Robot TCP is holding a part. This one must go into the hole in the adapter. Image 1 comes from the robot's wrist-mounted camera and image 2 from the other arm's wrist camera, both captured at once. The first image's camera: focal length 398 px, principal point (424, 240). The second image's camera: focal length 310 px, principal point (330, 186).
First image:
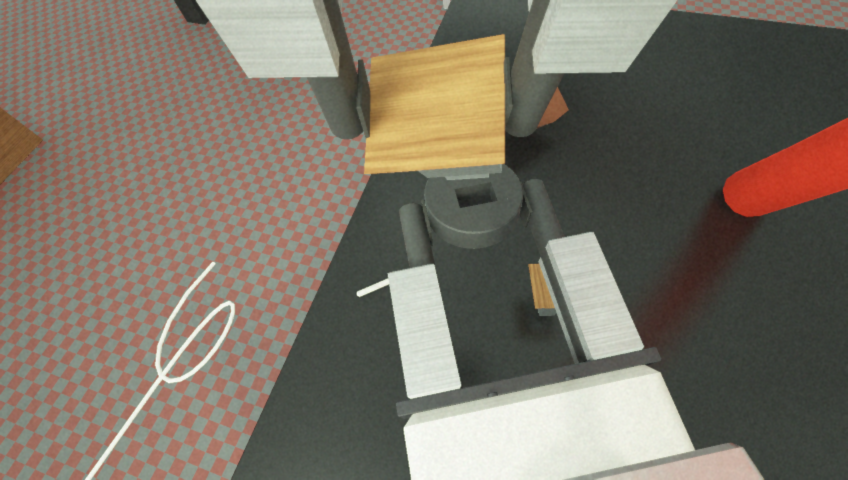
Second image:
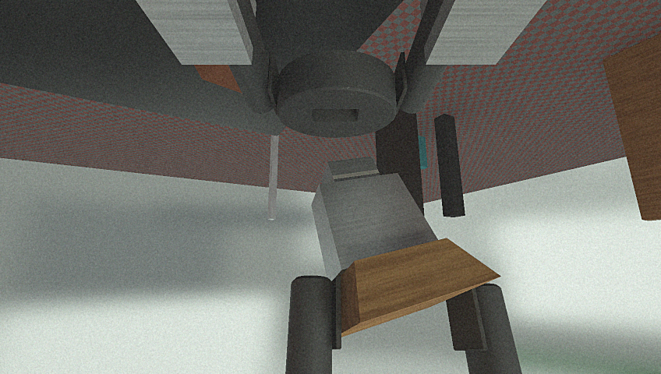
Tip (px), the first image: (468, 166)
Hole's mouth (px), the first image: (475, 194)
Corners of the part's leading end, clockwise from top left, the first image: (449, 156), (488, 153), (488, 177), (449, 180)
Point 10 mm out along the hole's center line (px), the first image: (476, 183)
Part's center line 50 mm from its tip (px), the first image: (441, 120)
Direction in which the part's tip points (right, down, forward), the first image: [0.31, 0.17, 0.94]
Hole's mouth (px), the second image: (335, 115)
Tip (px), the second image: (345, 167)
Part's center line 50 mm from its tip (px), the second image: (390, 280)
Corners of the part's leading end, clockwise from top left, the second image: (328, 161), (370, 156), (361, 172), (321, 178)
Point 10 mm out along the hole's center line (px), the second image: (335, 136)
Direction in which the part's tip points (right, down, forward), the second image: [-0.30, -0.84, 0.46]
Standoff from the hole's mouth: 23.9 mm
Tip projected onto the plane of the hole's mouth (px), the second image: (345, 115)
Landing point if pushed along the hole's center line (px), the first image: (467, 196)
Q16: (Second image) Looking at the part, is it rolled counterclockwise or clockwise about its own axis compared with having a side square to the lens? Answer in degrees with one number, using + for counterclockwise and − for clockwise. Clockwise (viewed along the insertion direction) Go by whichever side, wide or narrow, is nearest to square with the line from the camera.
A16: -28
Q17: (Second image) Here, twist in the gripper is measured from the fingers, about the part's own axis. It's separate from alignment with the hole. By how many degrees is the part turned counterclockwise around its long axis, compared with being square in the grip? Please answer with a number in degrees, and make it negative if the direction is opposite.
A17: -3
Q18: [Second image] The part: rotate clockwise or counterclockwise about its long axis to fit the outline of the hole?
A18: Counterclockwise
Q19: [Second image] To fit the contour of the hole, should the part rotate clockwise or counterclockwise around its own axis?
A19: Counterclockwise
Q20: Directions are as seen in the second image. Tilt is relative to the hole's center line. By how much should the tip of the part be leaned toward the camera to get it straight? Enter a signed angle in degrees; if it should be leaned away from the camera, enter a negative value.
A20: 17°
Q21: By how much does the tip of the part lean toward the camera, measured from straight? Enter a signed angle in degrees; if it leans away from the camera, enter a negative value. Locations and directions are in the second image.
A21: -17°
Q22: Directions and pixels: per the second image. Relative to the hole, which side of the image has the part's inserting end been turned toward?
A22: Left
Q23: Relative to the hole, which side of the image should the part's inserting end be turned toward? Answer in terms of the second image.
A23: Right
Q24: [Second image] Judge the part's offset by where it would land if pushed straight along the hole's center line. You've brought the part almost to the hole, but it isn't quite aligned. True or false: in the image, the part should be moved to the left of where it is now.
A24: True
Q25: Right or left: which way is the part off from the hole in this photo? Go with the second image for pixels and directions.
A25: It's off to the right.
